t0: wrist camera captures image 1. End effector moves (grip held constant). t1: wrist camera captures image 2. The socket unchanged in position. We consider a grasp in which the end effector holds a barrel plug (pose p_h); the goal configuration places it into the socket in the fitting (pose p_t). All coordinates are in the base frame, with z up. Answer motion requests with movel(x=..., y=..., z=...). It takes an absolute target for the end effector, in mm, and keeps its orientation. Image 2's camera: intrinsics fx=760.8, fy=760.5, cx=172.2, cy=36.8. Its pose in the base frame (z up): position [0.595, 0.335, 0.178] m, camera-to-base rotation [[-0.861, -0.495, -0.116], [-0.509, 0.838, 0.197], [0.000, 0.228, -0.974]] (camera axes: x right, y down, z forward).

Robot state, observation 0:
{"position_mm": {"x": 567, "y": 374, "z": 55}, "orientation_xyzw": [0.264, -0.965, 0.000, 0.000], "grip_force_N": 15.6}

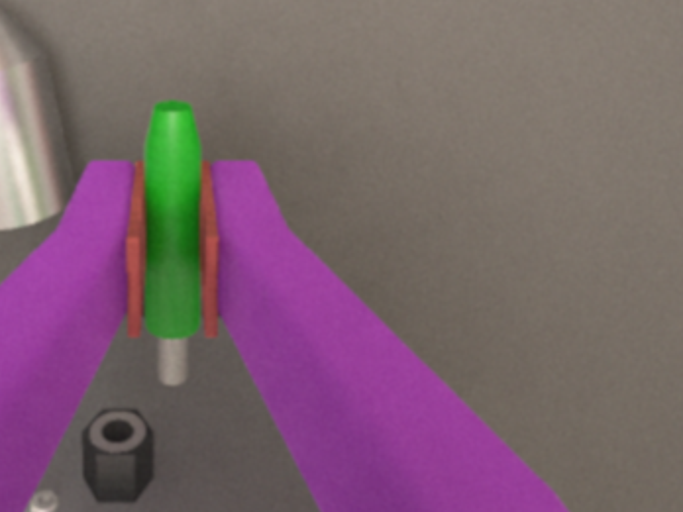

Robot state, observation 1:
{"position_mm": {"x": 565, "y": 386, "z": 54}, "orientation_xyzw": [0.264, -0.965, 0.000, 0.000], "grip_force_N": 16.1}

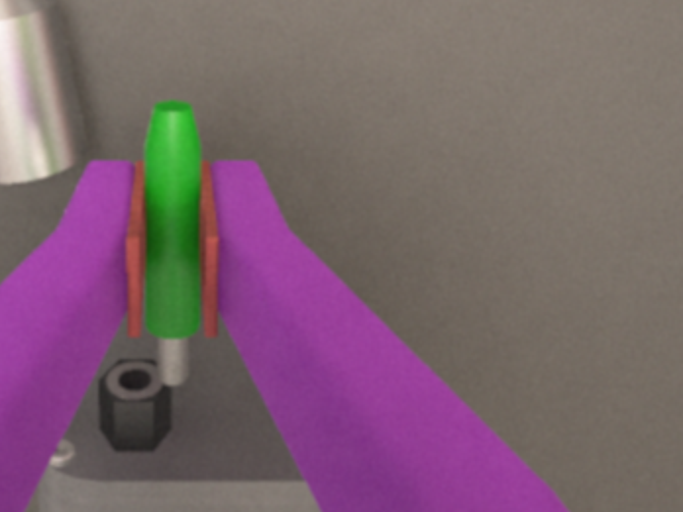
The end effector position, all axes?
{"x": 565, "y": 386, "z": 54}
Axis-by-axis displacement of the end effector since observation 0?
{"x": -2, "y": 12, "z": -1}
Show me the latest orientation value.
[0.264, -0.965, 0.000, 0.000]
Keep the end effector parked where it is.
movel(x=565, y=386, z=54)
